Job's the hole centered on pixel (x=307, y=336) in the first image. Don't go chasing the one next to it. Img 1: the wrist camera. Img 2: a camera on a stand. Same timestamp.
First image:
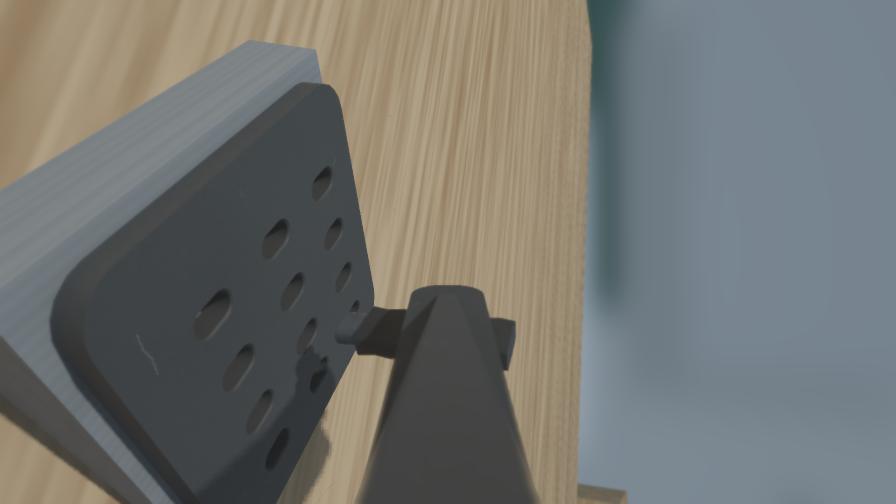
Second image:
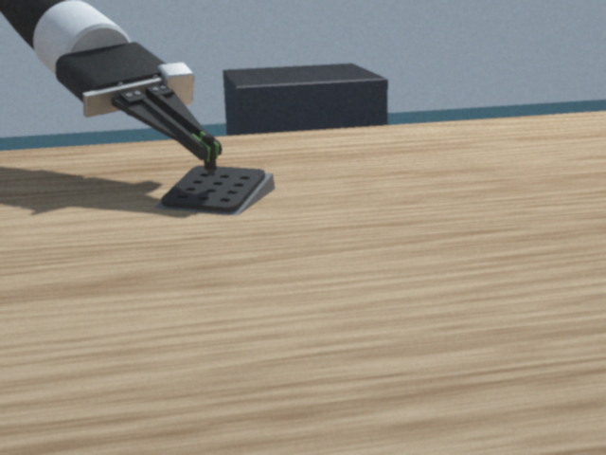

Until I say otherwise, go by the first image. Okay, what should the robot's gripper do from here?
Swing the grasped part's tail end 5° down in the image and 4° away from the camera, pivoting on its tip. Twist it 9° counterclockwise, as seen from its tail end. Move the grasped part 3.1 mm down in the image and 6.9 mm away from the camera. Then slide it straight in.
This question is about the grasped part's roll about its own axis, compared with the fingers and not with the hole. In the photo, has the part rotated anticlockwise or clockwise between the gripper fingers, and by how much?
It has rotated 19° anticlockwise between the fingers.
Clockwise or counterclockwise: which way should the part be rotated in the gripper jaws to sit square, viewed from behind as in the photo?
Clockwise
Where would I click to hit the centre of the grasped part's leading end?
[343, 327]
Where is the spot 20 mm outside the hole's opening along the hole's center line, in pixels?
[398, 355]
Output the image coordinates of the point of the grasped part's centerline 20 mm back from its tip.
[444, 338]
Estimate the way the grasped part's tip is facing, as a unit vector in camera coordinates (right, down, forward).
[-0.96, -0.05, 0.27]
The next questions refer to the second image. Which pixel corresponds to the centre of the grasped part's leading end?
[211, 174]
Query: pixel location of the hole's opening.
[210, 190]
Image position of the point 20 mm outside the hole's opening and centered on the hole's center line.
[207, 167]
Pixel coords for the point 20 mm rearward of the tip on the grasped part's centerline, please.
[208, 150]
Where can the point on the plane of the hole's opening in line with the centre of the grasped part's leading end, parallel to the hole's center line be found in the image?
[213, 186]
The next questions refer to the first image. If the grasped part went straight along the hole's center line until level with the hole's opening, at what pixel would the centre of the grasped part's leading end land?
[295, 318]
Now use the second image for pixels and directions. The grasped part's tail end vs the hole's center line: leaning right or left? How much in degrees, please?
4° right
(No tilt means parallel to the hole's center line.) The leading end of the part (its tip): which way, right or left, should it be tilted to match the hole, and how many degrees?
Right, 4°
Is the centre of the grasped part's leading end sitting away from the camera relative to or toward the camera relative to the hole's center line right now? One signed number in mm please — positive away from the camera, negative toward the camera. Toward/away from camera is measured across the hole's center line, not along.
7.3
